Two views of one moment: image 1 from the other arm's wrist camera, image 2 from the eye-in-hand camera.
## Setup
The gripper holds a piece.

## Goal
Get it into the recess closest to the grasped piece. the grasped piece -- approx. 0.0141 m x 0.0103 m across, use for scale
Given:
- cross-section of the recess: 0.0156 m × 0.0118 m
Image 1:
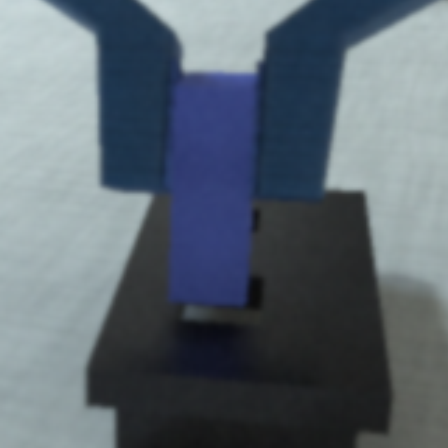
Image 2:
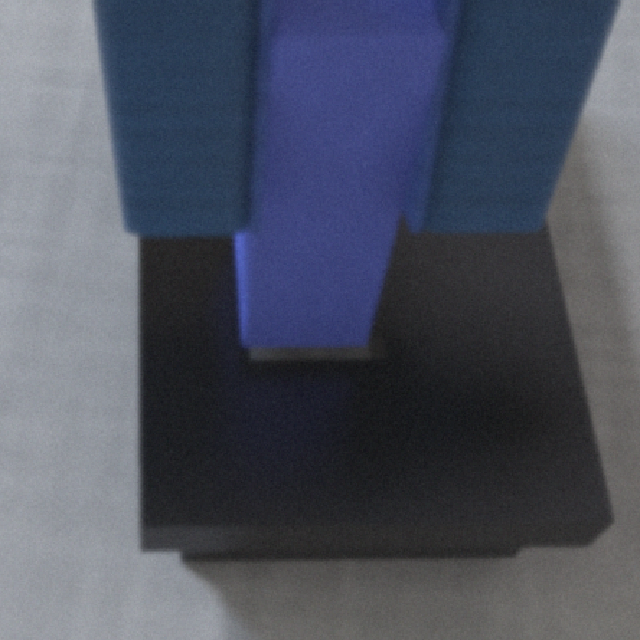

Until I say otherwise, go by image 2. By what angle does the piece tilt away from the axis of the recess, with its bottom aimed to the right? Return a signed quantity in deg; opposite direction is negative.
2

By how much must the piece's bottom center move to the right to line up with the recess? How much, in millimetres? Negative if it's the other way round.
1.3

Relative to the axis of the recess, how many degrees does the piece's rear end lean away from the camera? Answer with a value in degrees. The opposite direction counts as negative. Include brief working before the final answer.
Bottom at (297, 285)
20 mm back along its center line: (326, 99)
If it were straight, that would be at (329, 122)
The difference has a component of 23.2 px further from the camera
At about 10.53 px/mm, that's 23.2 / 10.53 = 2.2 mm
Its rear end leans asin(2.2 / 20) = 6° that way, so its bottom points nearer to the camera
Final answer: 6

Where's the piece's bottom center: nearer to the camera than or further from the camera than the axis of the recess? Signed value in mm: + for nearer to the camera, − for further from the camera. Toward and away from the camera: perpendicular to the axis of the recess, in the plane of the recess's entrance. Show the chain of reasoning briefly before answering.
Image 2: bottom at (297, 285), recess at (311, 284)
Image 1: bottom at (210, 288), recess at (221, 296)
Let g be the gap along the axis, d the offset away from image 2's camera, and s the offset to the right in image 2
s ≈ -1.3 mm
In image 2 it looks -0.3 mm out along the axis: 0.58 g + 0.81 d + 0.01 s = -0.3
In image 1 it looks 1.1 mm out along the axis: 0.9 g + 0.42 d - 0.13 s = 1.1
Solving: g = 1.8 mm, d = -1.6 mm
Final answer: 1.6
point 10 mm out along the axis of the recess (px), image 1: (224, 233)
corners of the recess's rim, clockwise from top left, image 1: (187, 271), (264, 276), (260, 324), (175, 318)
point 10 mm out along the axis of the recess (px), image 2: (327, 213)
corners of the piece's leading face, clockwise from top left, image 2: (234, 227), (346, 226), (365, 347), (242, 349)
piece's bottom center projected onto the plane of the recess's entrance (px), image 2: (294, 297)
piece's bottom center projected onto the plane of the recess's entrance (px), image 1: (209, 299)

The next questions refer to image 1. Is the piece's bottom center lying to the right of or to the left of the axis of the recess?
left

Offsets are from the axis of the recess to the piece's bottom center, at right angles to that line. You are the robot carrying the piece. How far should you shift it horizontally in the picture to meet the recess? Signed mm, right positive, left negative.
+1.7 mm
